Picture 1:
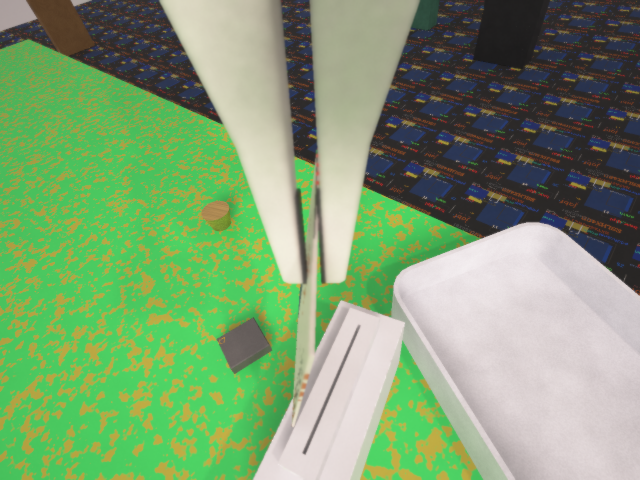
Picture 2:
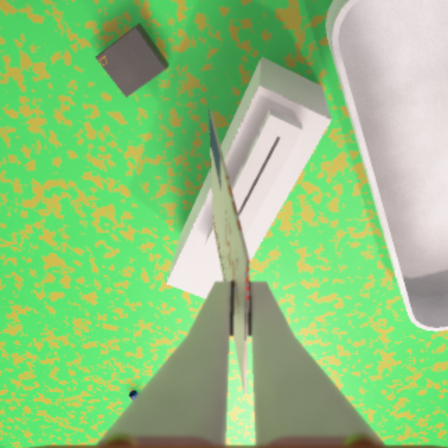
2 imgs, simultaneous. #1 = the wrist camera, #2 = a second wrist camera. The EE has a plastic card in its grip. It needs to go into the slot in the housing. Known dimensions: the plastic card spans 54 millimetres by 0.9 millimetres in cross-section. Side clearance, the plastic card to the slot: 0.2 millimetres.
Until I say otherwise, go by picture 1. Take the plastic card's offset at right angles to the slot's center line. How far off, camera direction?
14.8 mm too far from the camera.

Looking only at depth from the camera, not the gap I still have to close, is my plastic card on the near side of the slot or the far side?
It's on the far side.

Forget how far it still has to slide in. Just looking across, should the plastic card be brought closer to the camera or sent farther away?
closer

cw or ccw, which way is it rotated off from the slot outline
ccw

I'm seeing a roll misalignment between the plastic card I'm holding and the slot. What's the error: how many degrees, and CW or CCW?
24° CCW

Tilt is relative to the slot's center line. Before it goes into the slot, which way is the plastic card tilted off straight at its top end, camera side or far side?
Camera side

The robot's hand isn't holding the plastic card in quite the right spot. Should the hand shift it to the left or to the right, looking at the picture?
It should shift it to the right.

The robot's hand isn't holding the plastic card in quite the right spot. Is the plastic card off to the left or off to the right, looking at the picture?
It's off to the left.

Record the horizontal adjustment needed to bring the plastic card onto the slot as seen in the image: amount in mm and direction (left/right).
11.3 mm right

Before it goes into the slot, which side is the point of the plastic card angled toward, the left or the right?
It's angled toward the left.

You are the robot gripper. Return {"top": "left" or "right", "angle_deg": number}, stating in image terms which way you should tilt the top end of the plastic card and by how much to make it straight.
{"top": "left", "angle_deg": 10}
